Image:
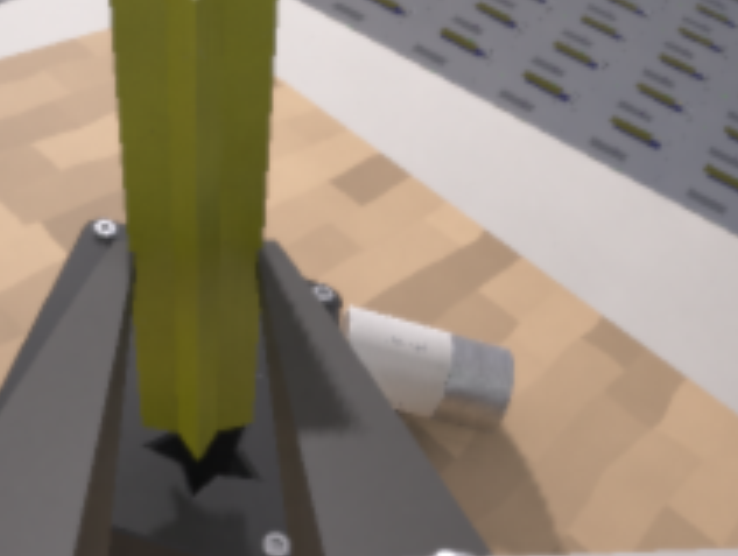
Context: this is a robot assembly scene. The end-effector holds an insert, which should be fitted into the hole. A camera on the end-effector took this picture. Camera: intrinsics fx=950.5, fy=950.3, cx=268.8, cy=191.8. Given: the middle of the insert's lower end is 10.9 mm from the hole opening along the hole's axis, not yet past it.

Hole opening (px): (206, 447)
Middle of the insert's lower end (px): (197, 409)
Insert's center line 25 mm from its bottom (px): (196, 328)
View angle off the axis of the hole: 36°
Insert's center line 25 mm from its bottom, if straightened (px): (222, 325)
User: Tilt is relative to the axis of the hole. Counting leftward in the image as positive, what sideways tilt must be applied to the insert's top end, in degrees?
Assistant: -10°
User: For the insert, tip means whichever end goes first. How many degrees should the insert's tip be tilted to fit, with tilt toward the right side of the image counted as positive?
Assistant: -10°
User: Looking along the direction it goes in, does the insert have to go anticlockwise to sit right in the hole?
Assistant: No
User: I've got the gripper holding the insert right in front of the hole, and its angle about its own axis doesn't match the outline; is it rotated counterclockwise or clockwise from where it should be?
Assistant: It's rotated 15° counterclockwise from where it should be.
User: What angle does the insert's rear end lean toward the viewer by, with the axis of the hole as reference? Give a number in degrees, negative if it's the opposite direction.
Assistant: 5
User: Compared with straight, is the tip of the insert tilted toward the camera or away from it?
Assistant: The tip is tilted 5° away from the camera.
